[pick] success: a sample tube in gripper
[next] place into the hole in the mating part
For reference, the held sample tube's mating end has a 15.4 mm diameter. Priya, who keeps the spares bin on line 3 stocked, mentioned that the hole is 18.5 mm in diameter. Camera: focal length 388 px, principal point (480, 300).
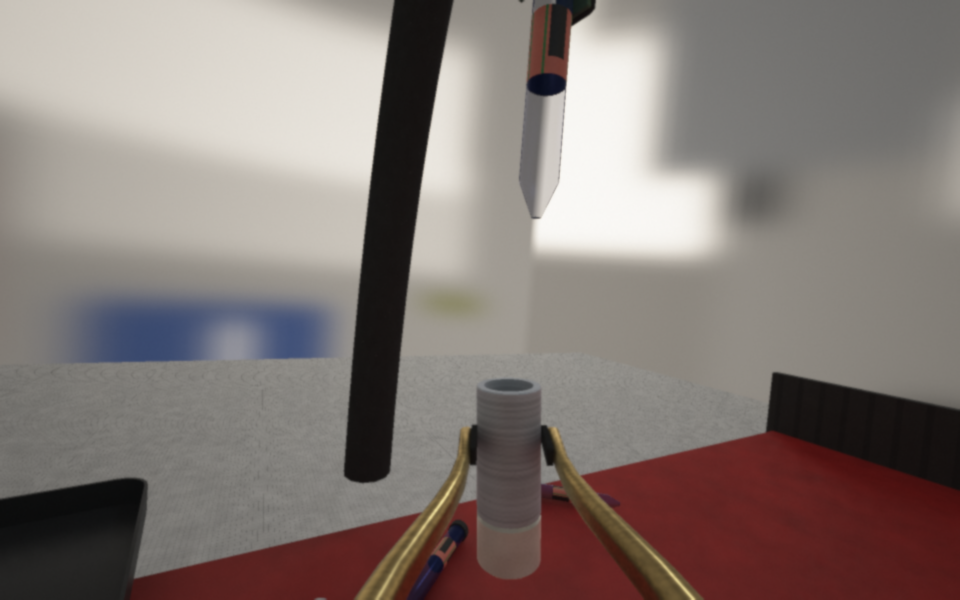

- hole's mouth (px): (508, 384)
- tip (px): (536, 217)
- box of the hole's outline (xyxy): [484, 379, 533, 391]
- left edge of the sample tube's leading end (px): (531, 217)
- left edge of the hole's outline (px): (484, 384)
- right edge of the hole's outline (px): (533, 385)
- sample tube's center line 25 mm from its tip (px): (541, 153)
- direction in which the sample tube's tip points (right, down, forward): [-0.08, 1.00, -0.02]

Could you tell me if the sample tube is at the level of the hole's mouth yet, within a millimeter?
no
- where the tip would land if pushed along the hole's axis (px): (535, 381)
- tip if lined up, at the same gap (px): (508, 215)

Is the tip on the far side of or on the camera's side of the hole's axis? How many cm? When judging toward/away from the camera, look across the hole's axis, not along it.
0.62 cm to the far side

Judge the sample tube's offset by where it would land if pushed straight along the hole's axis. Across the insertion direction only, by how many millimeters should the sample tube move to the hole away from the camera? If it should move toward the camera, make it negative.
-6.2 mm

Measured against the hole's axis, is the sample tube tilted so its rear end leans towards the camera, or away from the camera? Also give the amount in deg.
4° away

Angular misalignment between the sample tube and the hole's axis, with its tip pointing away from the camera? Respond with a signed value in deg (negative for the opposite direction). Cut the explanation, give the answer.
-4
